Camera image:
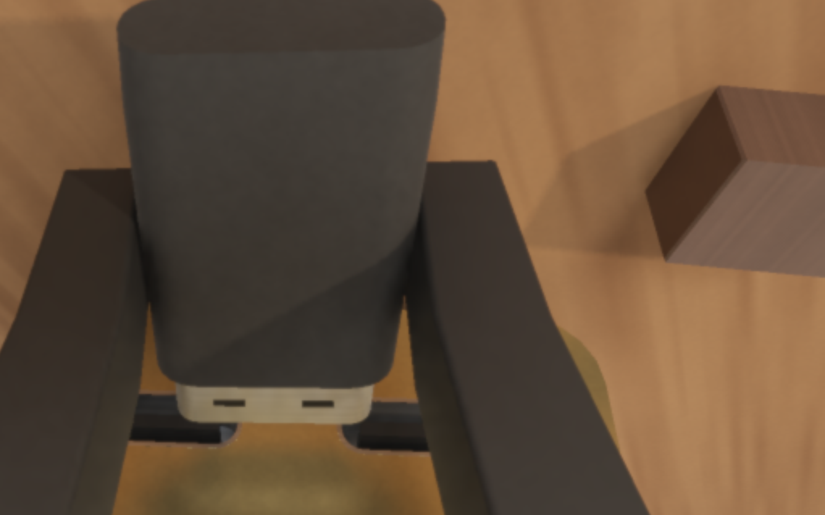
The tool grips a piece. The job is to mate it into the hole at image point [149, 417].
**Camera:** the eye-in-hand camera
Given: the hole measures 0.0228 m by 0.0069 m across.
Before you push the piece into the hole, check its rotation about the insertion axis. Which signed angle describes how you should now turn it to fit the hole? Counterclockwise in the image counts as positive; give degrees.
-1.6°
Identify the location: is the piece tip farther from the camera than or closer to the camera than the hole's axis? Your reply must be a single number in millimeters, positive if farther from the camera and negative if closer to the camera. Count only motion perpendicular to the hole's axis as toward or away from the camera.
-5.0
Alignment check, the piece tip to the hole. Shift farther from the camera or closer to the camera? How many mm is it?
Farther, 5.0 mm
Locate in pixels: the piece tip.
(273, 402)
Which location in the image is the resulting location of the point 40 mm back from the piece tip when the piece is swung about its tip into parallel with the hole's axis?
(274, 148)
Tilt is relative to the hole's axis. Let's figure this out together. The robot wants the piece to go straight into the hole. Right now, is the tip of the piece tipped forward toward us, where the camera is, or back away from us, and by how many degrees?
Forward toward us, 8.2 degrees.
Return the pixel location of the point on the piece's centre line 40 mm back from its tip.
(277, 102)
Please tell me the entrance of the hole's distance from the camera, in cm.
11.4 cm
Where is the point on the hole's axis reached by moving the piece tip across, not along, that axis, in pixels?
(140, 380)
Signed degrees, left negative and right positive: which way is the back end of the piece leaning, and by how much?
+1.5°
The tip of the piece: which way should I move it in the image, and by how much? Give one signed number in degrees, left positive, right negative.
-1.5°
